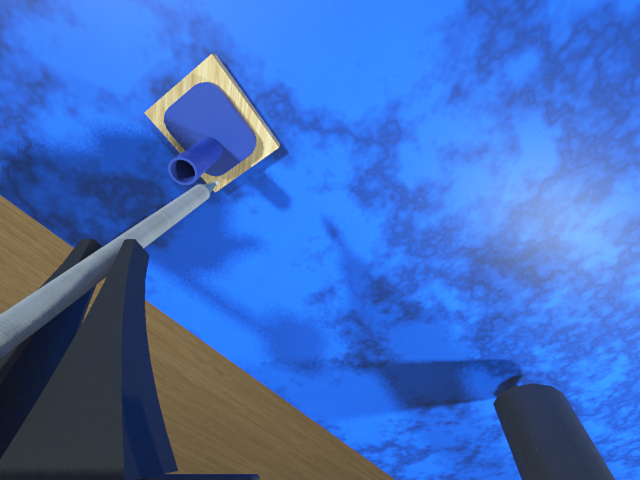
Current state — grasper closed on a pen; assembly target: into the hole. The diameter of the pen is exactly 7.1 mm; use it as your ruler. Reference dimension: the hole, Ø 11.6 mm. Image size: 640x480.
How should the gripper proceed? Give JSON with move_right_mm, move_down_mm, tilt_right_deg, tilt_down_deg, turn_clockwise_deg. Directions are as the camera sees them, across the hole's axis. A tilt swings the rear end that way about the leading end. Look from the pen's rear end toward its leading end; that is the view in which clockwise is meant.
{"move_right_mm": -20.0, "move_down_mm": -1.0, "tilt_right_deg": 14, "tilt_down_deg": -2, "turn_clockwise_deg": 0}
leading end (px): (217, 181)
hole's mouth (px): (182, 171)
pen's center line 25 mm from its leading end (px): (185, 204)
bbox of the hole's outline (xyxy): [170, 159, 194, 182]
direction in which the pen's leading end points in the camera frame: [0.22, -0.52, 0.82]
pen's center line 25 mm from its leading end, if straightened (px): (199, 202)
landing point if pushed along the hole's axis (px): (224, 173)
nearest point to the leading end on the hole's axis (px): (173, 179)
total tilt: 14 degrees
